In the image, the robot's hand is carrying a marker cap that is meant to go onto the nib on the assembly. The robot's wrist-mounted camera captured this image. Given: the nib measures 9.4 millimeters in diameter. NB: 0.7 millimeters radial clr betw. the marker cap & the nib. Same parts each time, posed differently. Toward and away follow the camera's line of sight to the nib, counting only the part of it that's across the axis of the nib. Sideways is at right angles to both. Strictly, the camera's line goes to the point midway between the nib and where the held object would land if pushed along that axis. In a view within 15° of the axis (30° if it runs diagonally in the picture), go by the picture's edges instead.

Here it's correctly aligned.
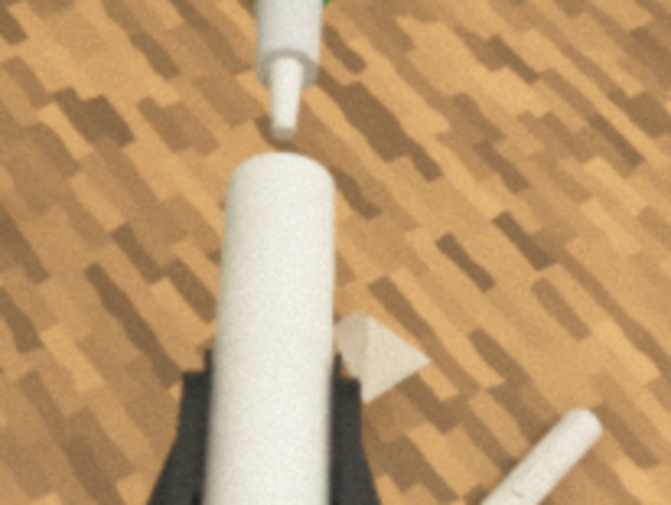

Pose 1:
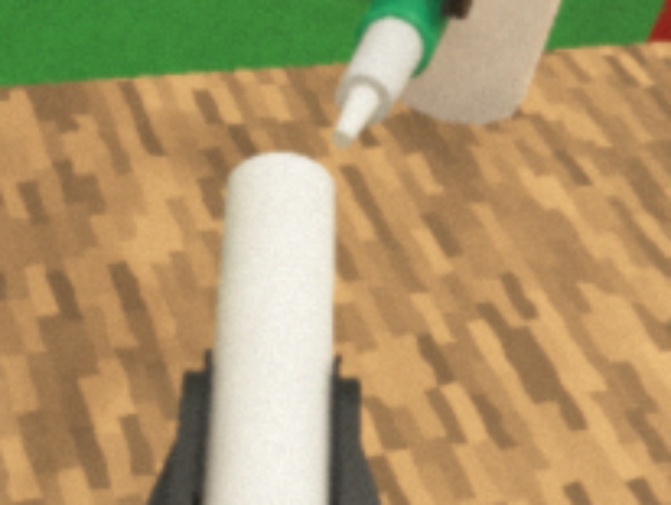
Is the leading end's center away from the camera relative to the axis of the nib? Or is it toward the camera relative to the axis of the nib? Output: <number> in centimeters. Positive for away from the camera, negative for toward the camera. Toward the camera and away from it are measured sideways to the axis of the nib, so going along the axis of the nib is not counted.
-0.50
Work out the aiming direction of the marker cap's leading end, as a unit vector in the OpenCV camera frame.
[0.05, -0.86, 0.51]

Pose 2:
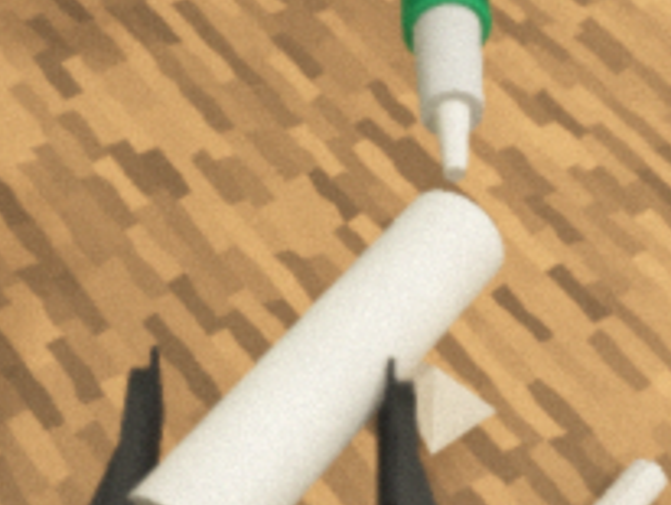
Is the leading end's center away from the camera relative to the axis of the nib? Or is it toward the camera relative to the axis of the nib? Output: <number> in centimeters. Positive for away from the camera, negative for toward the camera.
-0.02
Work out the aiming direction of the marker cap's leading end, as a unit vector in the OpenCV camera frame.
[0.61, -0.64, 0.46]

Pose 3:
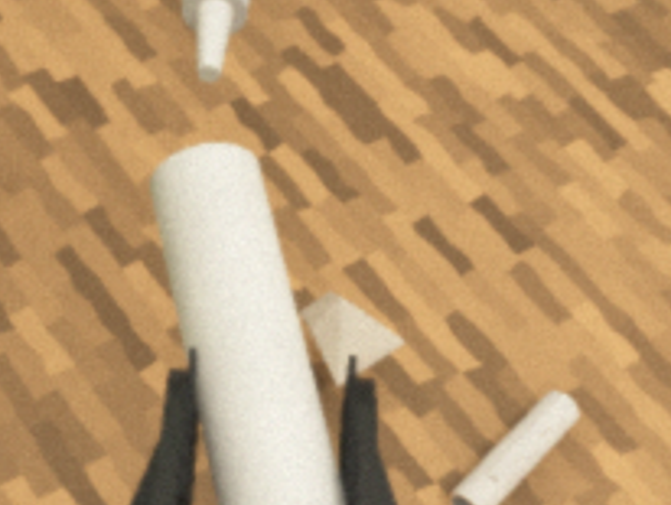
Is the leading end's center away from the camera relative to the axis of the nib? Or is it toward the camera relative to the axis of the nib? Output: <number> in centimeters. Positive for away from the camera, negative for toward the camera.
0.50
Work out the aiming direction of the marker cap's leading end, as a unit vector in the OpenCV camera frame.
[-0.20, -0.90, 0.39]

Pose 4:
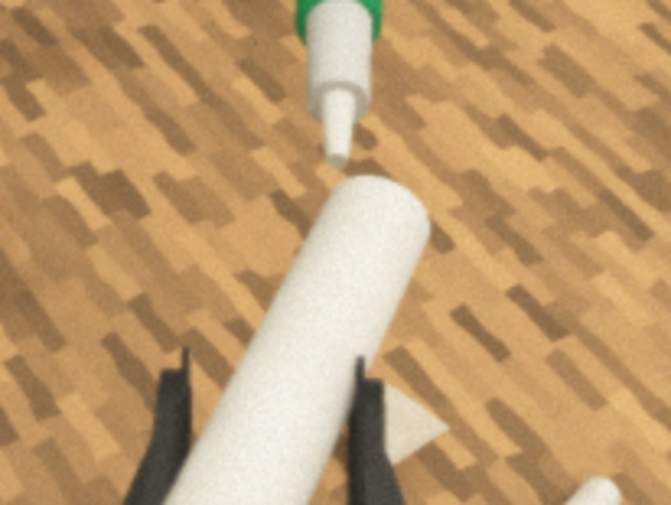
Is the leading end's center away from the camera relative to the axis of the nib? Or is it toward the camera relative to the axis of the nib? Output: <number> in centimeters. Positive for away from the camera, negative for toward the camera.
0.15
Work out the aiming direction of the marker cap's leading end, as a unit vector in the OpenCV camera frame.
[0.38, -0.73, 0.56]

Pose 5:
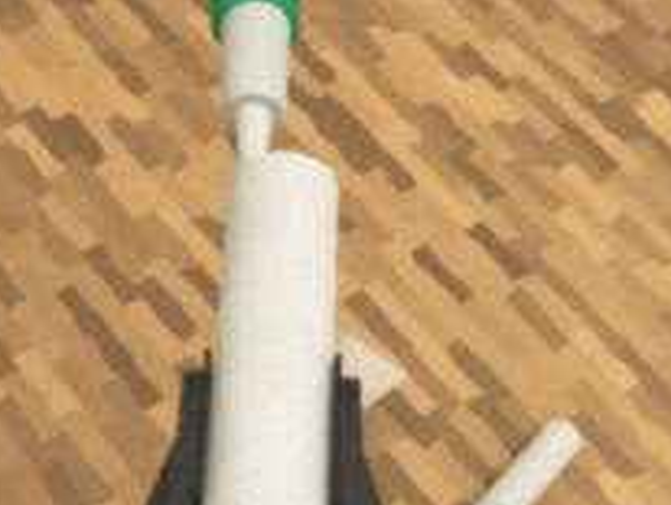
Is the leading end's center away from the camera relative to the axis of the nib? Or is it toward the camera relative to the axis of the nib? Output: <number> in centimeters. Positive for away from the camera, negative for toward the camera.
-0.08
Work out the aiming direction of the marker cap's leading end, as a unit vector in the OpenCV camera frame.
[0.07, -0.86, 0.50]

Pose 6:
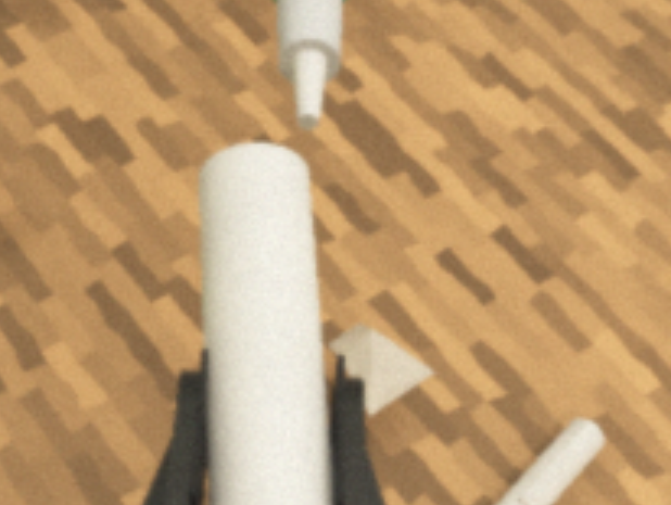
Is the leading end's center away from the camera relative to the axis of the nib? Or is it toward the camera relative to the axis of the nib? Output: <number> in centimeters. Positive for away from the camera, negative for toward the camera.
-0.29
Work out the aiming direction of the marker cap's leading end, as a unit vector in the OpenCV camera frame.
[-0.04, -0.90, 0.42]

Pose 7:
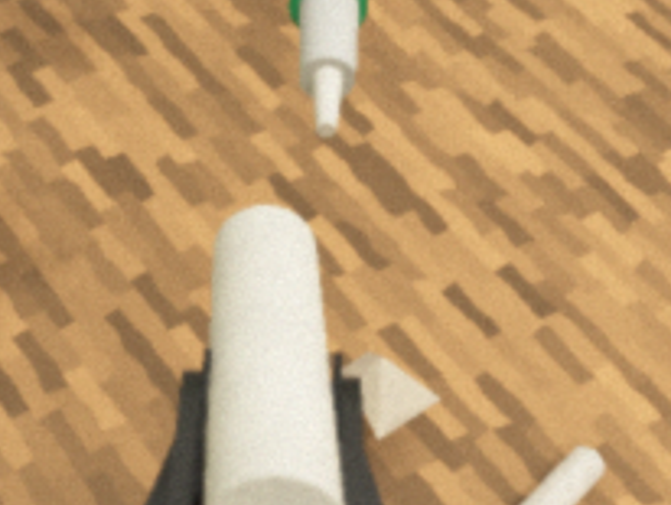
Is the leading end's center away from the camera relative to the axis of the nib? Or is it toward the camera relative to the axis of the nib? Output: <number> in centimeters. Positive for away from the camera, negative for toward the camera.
-0.17
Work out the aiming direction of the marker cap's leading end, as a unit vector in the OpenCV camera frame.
[0.00, -0.59, 0.81]
